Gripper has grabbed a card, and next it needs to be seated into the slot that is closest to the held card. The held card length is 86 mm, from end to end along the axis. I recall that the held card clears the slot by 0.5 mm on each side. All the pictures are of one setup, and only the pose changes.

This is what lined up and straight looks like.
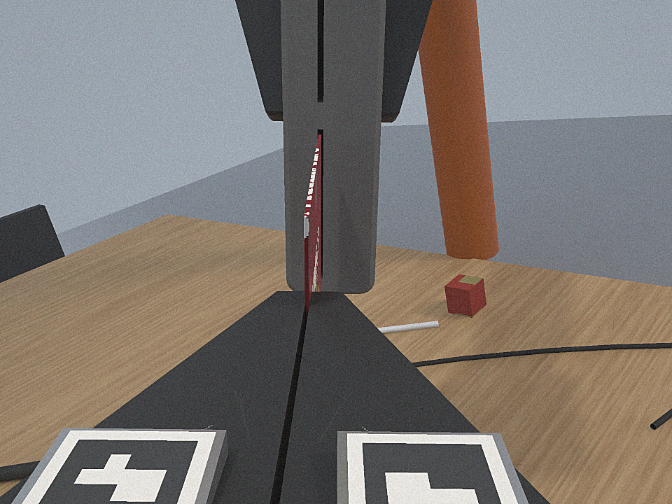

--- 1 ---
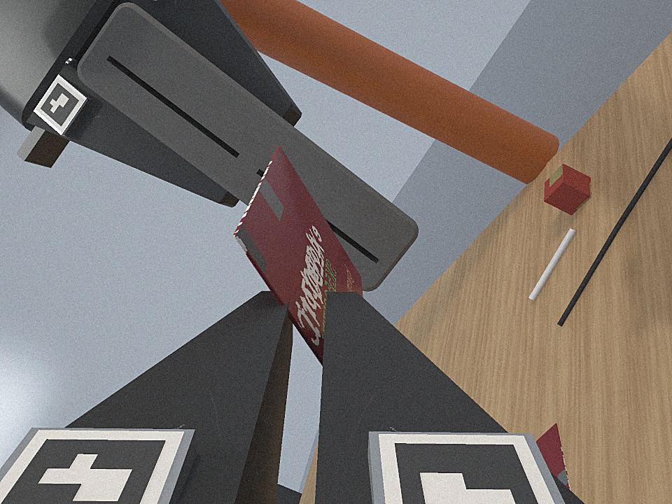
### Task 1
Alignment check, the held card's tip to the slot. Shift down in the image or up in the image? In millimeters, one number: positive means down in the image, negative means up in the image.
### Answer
2.4
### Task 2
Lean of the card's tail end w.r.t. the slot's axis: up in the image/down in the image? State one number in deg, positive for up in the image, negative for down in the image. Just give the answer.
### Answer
-12
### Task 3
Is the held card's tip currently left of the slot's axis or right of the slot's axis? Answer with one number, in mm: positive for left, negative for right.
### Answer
-0.7
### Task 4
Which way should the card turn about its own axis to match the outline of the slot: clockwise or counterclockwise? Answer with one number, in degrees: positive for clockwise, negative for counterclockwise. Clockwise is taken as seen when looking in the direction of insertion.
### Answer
-22
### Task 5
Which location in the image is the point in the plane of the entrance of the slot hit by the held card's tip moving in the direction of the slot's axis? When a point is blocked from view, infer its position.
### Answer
[320, 210]
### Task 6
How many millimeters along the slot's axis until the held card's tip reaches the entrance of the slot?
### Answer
Hard to tell when looking along the axis: roughly 0 to 17 mm. A side view would settle it.
